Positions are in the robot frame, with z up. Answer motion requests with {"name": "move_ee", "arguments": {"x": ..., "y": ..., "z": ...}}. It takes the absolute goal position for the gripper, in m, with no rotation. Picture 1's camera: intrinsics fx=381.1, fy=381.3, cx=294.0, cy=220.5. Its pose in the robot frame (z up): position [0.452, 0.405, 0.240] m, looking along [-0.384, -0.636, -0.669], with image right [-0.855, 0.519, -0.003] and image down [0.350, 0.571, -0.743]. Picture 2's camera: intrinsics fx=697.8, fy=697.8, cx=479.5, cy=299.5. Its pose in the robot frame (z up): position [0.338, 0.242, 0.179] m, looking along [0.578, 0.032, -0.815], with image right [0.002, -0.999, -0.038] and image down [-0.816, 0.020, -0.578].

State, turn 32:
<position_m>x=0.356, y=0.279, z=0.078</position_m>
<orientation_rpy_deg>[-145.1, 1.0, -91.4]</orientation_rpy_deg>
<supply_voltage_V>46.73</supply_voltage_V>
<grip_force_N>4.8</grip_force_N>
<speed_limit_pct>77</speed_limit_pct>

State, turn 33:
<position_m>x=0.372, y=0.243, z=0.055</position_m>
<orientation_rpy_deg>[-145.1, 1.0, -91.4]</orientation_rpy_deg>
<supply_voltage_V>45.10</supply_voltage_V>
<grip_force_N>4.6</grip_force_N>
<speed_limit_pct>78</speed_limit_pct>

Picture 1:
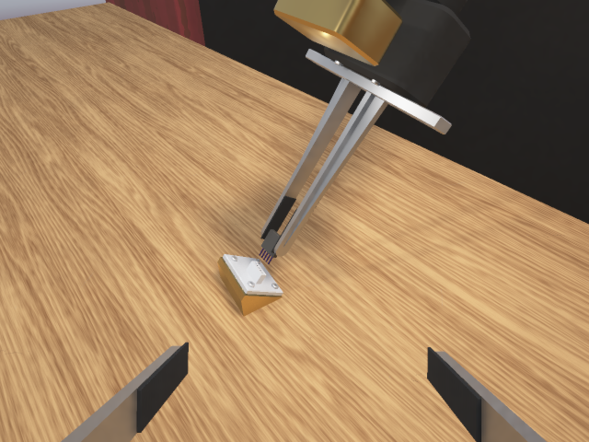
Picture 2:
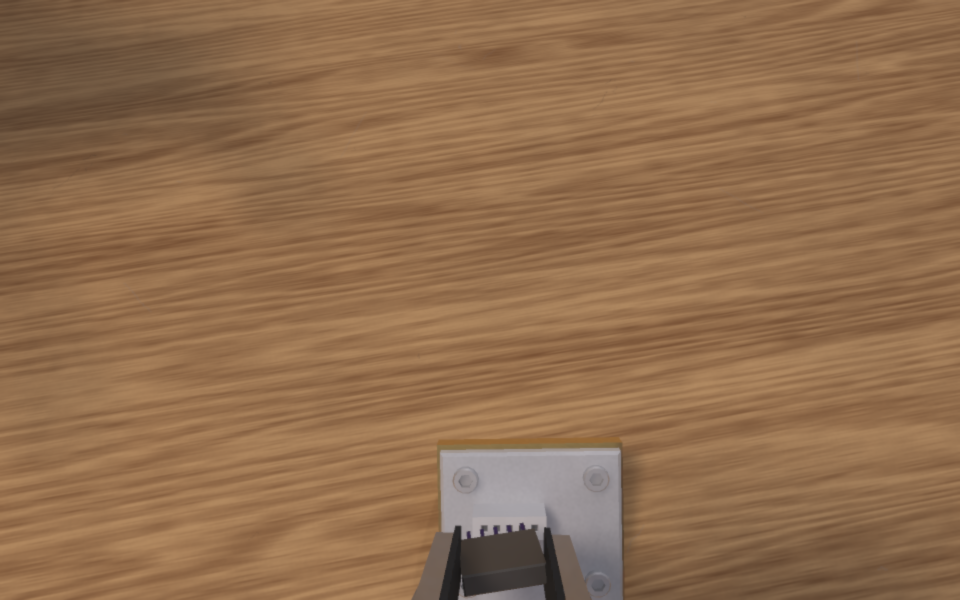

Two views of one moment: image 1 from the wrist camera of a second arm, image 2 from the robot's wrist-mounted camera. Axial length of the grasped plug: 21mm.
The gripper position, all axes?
x=0.372, y=0.243, z=0.055

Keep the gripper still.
{"name": "move_ee", "arguments": {"x": 0.372, "y": 0.243, "z": 0.055}}

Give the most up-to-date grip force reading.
4.6 N

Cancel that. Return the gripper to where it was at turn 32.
{"name": "move_ee", "arguments": {"x": 0.356, "y": 0.279, "z": 0.078}}
